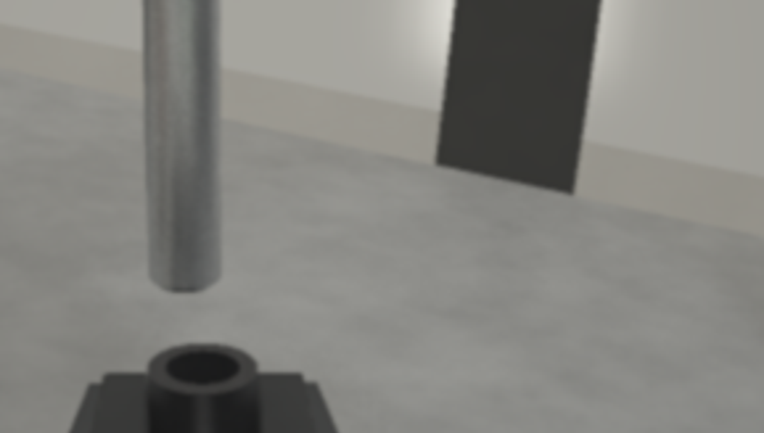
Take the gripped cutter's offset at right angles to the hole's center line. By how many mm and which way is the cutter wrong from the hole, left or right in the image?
1.7 mm left
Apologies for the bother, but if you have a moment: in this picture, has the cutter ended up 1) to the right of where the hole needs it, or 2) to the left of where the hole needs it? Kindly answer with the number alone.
2
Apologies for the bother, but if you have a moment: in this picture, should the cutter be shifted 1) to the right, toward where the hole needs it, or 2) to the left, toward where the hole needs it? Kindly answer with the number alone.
1
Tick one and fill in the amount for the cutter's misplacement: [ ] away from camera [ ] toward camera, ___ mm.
Away from camera, 1.1 mm
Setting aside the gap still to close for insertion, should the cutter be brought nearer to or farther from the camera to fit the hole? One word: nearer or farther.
nearer
